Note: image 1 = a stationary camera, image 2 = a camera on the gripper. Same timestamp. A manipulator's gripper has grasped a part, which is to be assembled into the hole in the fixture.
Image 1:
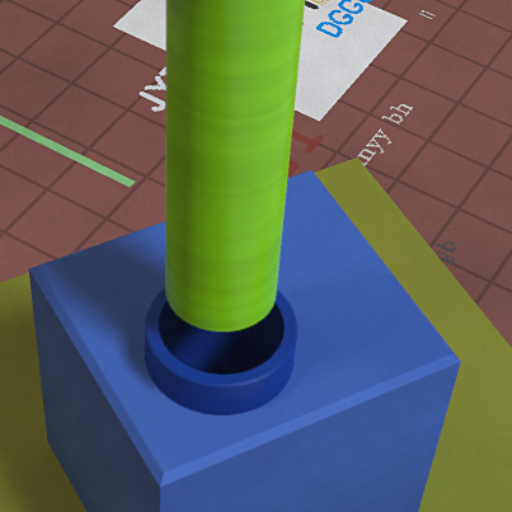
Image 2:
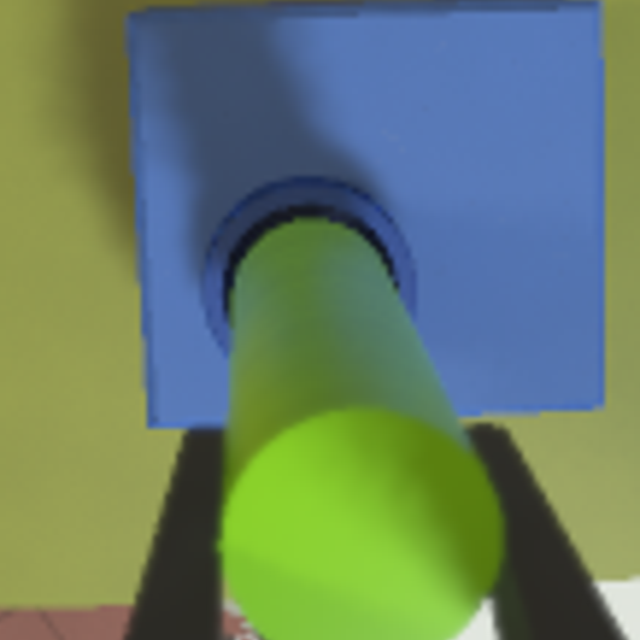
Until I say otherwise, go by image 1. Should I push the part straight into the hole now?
Yes. It's lined up and straight, so push it straight in.
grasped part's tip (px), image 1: (221, 288)
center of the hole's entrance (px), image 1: (221, 324)
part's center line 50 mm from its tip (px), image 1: (231, 72)
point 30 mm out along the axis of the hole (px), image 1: (228, 212)
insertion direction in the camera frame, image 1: [-0.07, 0.57, 0.82]
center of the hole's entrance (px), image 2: (310, 291)
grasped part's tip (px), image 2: (312, 298)
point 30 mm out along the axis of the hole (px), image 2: (320, 340)
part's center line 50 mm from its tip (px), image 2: (331, 392)
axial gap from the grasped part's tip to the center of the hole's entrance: 9.3 mm
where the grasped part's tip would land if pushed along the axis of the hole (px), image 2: (309, 284)
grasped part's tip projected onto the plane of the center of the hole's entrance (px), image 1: (219, 321)
